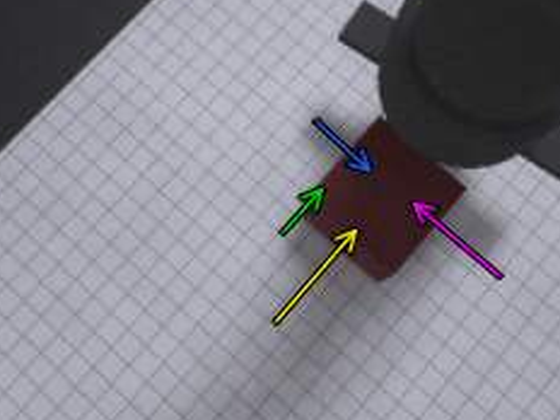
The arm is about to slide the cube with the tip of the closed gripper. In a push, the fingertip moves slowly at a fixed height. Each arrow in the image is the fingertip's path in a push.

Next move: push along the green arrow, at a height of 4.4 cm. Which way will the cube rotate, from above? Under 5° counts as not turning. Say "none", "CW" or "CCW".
CW
